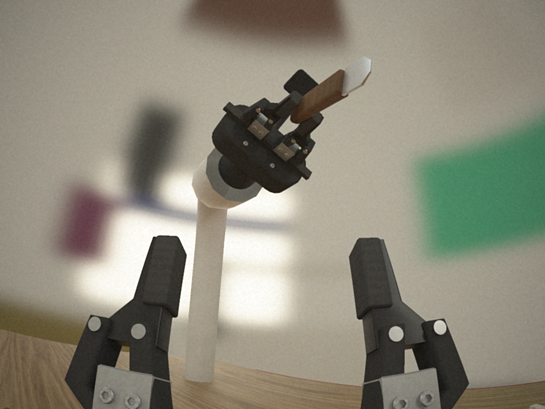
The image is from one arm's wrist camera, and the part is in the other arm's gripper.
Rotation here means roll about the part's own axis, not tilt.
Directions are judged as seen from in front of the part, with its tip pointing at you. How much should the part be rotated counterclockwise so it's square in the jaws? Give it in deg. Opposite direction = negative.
-26

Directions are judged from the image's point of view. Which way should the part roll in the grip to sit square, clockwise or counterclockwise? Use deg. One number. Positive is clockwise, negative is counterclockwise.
+26

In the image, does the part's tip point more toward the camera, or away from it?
Toward

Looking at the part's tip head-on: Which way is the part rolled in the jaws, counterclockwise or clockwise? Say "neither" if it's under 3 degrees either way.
Counterclockwise
